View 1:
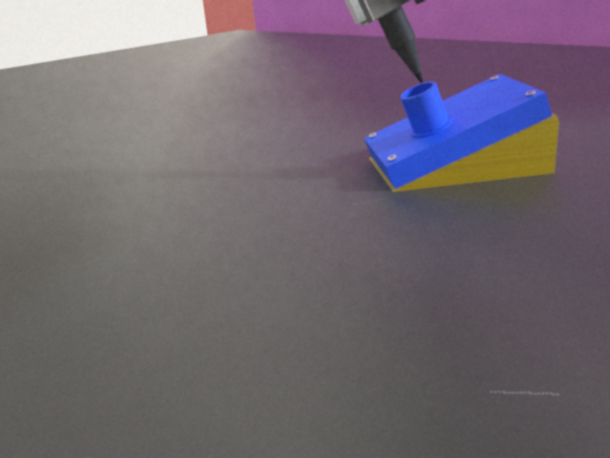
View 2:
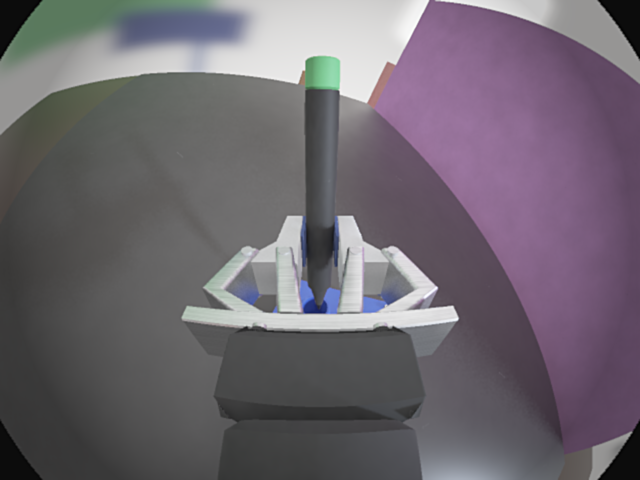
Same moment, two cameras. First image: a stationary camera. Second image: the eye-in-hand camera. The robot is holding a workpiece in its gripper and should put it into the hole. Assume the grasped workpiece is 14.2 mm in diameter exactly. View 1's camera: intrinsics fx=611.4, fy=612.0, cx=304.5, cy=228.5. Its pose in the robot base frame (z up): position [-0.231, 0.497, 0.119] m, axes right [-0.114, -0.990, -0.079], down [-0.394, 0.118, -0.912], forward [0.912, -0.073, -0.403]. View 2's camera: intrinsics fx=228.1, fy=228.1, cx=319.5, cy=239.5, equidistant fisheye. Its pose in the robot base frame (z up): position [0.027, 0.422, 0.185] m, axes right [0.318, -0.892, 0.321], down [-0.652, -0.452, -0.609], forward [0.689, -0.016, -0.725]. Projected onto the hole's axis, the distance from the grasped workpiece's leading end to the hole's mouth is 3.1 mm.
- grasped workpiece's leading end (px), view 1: (422, 82)
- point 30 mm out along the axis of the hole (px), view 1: (398, 38)
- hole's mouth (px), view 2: (315, 307)

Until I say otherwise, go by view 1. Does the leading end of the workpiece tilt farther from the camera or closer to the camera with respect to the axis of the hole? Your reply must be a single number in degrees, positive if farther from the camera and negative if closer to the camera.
-10

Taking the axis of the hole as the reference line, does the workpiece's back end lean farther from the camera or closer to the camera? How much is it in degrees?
10 deg farther

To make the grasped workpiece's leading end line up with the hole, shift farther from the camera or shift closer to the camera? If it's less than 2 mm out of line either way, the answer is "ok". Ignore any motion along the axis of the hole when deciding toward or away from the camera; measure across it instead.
ok
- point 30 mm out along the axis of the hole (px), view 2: (314, 281)
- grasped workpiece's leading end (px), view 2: (318, 308)
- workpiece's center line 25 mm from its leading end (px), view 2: (319, 281)
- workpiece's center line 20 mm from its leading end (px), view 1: (406, 49)
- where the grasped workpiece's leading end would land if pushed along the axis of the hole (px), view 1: (424, 88)
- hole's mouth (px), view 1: (417, 90)

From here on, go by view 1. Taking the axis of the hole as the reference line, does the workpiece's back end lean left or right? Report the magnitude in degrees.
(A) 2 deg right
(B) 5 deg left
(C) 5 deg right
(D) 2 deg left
B

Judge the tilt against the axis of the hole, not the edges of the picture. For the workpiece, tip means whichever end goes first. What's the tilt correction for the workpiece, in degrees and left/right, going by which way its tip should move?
5° left
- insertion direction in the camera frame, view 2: [0.00, 0.73, 0.69]
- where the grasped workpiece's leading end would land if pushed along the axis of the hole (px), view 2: (318, 310)
